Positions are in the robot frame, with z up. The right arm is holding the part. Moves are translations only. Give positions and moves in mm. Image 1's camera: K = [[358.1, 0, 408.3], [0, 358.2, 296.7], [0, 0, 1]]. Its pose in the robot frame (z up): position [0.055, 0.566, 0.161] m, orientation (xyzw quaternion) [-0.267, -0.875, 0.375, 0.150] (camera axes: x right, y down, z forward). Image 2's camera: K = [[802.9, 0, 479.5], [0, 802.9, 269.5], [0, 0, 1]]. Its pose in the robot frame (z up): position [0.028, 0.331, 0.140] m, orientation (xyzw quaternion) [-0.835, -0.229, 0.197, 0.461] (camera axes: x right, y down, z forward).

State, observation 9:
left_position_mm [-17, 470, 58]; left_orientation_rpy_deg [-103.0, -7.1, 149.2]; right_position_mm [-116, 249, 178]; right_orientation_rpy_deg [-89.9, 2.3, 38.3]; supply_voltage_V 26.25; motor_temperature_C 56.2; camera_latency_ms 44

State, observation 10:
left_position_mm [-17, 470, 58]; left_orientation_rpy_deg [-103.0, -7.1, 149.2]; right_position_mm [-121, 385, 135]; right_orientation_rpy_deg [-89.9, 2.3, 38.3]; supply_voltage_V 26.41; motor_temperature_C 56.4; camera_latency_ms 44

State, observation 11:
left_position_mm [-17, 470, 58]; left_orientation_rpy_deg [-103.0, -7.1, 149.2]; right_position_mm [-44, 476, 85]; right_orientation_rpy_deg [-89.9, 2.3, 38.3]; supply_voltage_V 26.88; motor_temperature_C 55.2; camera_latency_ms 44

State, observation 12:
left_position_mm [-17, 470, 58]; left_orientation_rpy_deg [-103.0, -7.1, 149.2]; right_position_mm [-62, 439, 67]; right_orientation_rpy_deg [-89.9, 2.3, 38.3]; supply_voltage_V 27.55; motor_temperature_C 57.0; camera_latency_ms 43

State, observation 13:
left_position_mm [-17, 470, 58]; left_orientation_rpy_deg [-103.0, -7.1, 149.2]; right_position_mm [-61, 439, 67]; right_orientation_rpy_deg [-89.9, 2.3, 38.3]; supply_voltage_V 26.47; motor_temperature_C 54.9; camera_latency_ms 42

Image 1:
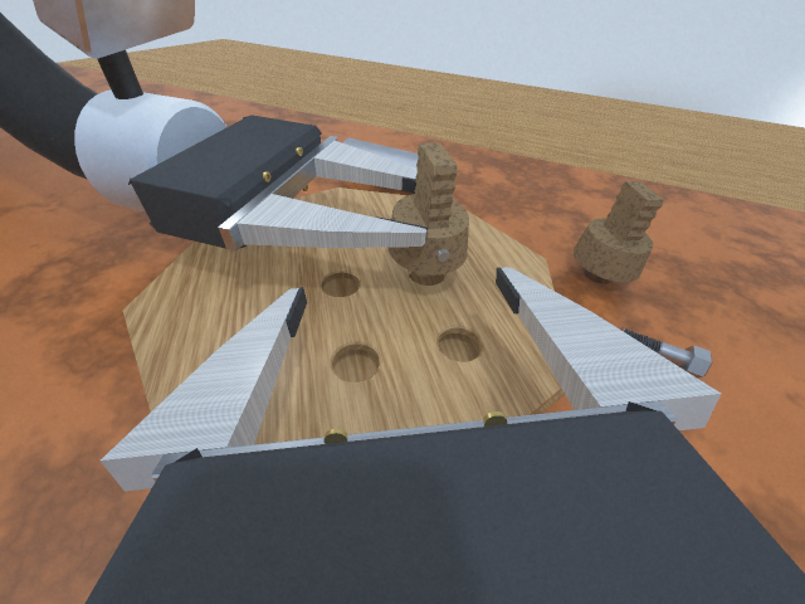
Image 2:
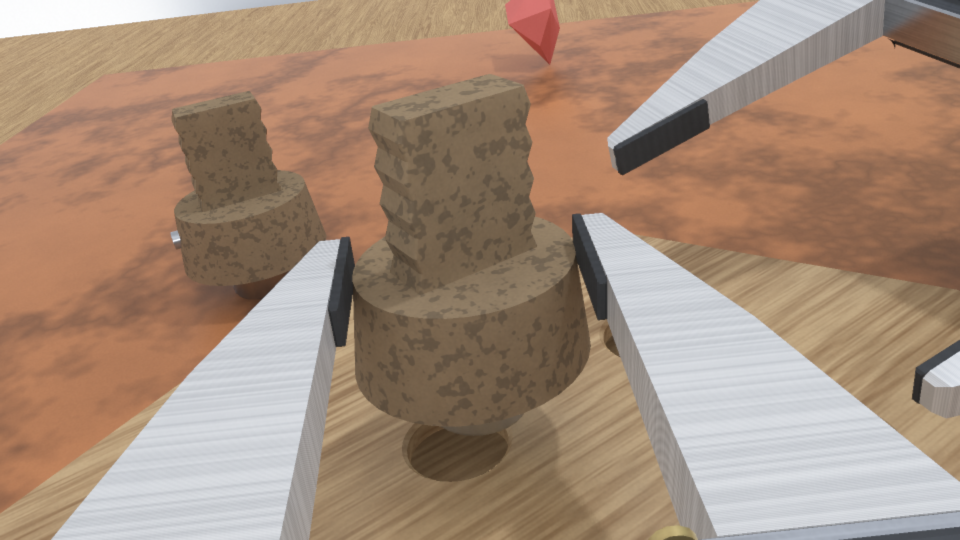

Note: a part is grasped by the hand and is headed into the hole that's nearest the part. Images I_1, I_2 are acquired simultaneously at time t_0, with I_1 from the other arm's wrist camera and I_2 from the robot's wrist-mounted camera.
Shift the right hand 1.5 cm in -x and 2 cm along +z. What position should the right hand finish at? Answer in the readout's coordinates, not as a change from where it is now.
[-76, 439, 87]
